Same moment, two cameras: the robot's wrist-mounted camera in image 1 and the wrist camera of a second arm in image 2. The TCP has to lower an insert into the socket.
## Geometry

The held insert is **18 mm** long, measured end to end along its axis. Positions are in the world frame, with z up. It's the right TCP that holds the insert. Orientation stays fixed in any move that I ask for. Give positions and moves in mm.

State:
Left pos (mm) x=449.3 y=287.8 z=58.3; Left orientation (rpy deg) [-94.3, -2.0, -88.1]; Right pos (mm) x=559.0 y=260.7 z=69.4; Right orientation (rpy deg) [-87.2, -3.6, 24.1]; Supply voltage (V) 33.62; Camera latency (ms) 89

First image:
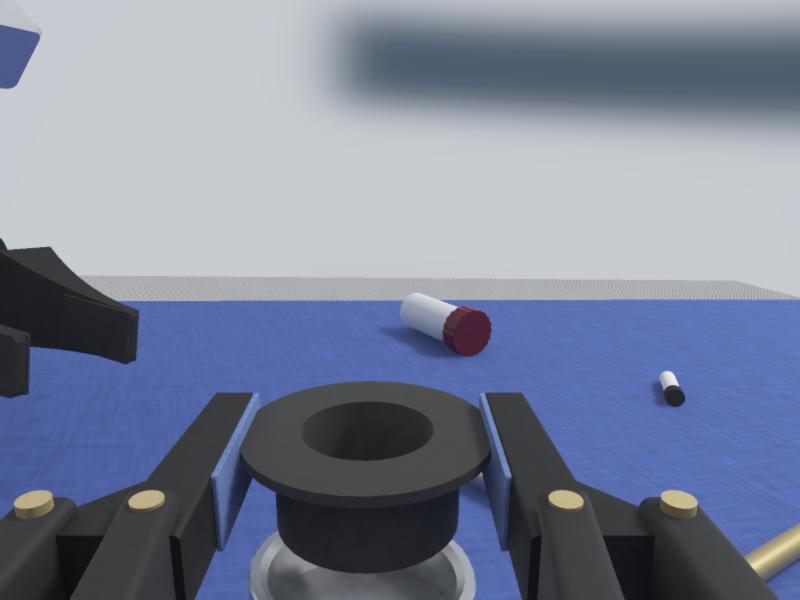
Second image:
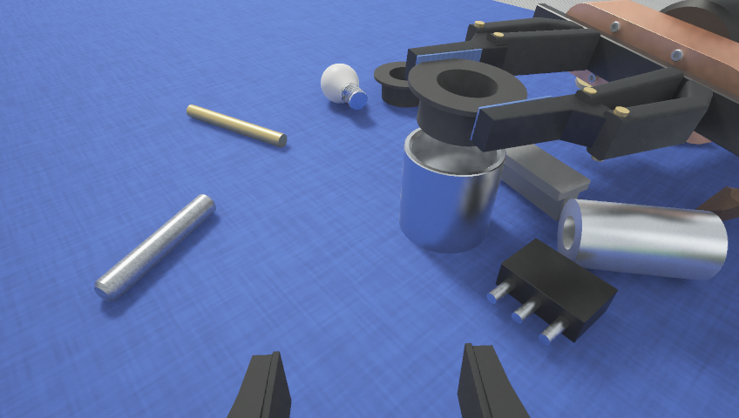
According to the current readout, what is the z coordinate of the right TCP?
69.4
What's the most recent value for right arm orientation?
[-87.2, -3.6, 24.1]
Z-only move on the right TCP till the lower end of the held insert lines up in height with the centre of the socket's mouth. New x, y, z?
x=559.0 y=260.7 z=58.4
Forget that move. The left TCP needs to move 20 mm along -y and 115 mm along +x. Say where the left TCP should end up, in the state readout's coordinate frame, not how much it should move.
x=564.3 y=267.8 z=58.3
